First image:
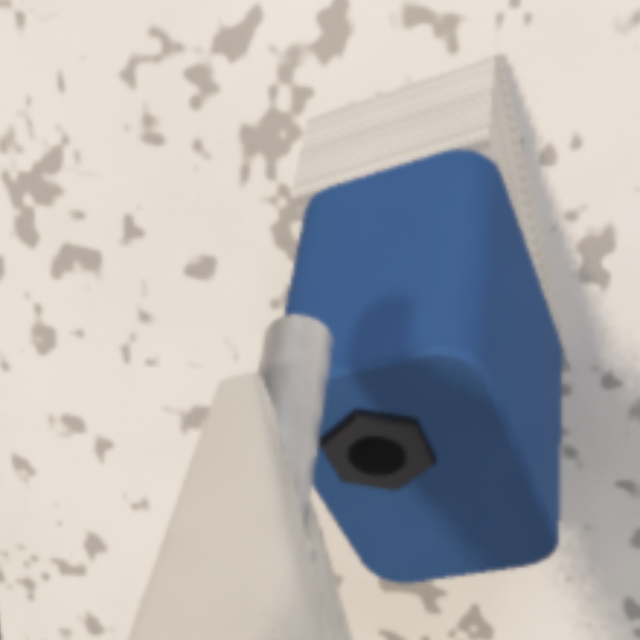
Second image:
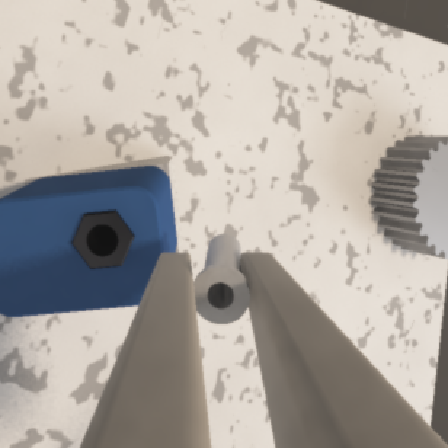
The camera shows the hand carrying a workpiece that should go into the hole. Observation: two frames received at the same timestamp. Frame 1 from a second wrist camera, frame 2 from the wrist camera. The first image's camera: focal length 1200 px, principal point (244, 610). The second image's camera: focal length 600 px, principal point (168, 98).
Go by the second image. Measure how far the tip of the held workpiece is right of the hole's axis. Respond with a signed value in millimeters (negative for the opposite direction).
28.5

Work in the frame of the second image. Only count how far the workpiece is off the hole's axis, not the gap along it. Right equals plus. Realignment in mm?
-28.5 mm
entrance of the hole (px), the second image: (102, 240)
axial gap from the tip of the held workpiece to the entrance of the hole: 8.8 mm
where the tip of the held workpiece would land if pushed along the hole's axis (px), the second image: (224, 240)

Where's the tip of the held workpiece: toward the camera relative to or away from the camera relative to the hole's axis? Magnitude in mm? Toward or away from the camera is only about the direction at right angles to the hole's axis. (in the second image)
toward, 10.3 mm
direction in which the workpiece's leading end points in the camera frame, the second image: [0.12, -0.02, 0.99]
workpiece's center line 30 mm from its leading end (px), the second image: (220, 294)
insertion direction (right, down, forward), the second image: [0.08, -0.02, 1.00]
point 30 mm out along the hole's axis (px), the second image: (74, 278)
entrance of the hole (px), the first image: (376, 456)
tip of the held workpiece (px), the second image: (224, 250)

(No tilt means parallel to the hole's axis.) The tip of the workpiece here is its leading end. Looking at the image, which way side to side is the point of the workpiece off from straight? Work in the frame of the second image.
Right

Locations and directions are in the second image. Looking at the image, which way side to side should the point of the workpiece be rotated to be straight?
Left
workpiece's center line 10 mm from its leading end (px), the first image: (287, 407)
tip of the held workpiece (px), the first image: (298, 340)
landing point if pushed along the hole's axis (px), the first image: (308, 286)
